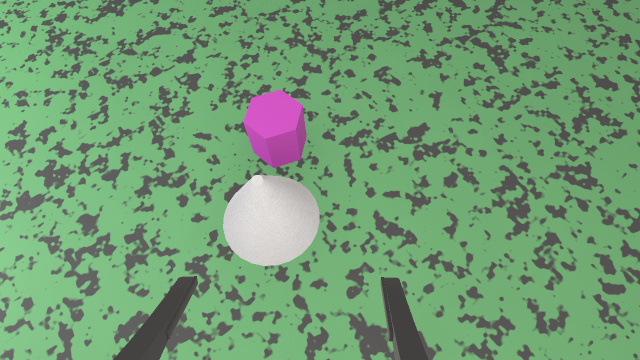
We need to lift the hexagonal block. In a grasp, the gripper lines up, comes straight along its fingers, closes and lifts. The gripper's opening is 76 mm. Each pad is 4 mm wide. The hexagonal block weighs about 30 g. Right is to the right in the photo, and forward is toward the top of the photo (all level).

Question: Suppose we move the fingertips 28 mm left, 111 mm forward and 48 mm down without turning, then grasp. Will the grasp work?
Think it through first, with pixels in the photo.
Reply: Open fingertips: (200, 129) and (317, 127)
Their height above the table: 23 mm
Way in: clear.
The fingers overlap it by 21 mm from their tips.
Width at the pads: 34 mm
Once gripped, the pads press on it about 5° from head-on.
Weight: about 30 g
Center of mass: (276, 129)
The pads can hold that.
Answer: Yes

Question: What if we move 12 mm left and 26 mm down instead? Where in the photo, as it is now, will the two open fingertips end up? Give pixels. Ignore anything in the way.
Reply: (188, 294) and (349, 295)

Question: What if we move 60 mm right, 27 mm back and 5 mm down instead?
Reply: (344, 349) and (542, 352)
